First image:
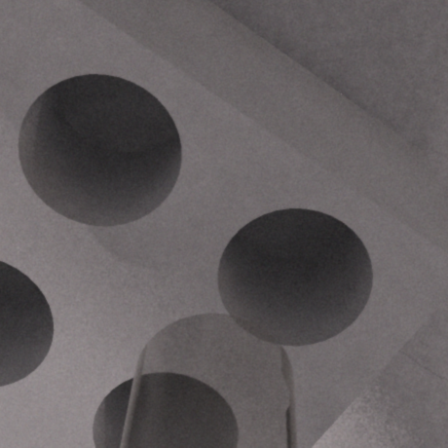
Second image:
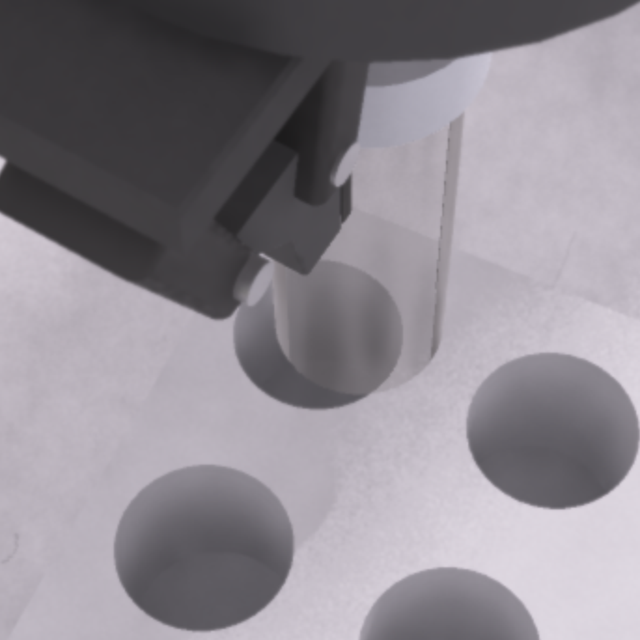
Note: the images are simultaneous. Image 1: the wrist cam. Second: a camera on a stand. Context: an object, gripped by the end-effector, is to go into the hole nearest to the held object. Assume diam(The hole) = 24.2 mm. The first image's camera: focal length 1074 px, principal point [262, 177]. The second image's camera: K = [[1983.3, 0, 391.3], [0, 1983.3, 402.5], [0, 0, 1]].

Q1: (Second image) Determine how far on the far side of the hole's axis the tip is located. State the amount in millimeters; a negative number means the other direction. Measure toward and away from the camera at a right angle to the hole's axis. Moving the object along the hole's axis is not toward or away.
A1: -10.8
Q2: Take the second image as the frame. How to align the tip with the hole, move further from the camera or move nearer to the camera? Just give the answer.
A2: further
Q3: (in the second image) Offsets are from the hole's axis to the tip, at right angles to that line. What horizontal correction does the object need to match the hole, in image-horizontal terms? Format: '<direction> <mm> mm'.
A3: left 5.6 mm
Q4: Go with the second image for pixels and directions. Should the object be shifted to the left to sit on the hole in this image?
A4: Yes
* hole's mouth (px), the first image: [295, 279]
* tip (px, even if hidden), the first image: [214, 378]
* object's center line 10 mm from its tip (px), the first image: [211, 422]
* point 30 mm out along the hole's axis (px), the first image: [301, 389]
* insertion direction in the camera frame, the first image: [0.00, -0.39, 0.92]
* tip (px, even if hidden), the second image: [359, 322]
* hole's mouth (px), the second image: [318, 333]
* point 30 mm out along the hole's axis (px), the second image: [316, 220]
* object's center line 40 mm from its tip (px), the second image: [362, 148]
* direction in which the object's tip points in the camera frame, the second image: [-0.02, 0.45, 0.89]
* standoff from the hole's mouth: 22.4 mm
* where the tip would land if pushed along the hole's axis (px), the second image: [358, 401]
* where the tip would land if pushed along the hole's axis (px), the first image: [220, 298]
